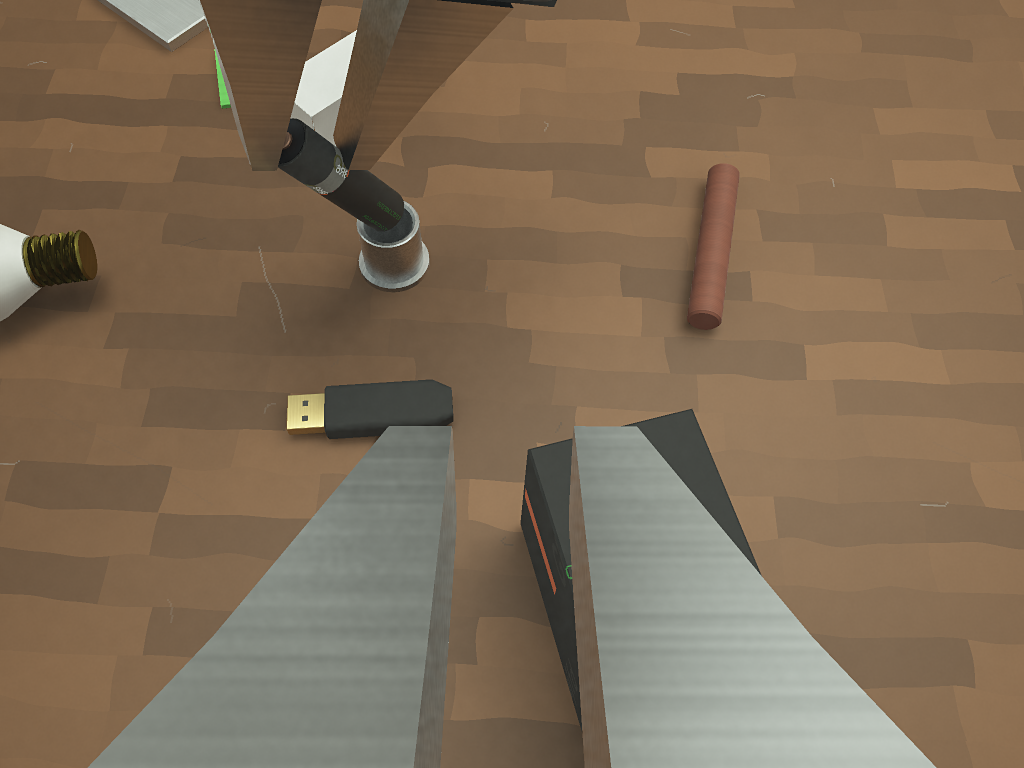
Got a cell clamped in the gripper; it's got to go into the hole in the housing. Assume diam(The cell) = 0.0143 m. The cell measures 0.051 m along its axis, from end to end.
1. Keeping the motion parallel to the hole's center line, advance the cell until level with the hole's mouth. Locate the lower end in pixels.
[387, 221]

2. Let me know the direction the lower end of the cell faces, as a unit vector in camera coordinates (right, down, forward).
[0.43, 0.21, 0.88]

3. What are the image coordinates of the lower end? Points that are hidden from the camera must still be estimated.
[386, 211]

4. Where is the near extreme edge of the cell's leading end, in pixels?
[390, 229]

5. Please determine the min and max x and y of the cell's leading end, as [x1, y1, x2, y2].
[368, 190, 404, 232]

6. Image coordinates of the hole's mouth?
[387, 221]

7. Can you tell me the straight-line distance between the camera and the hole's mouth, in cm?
29.6 cm

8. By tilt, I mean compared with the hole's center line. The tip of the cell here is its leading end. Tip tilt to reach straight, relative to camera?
8.7° toward the camera.

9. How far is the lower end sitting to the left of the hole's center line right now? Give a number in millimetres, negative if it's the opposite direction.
0.0
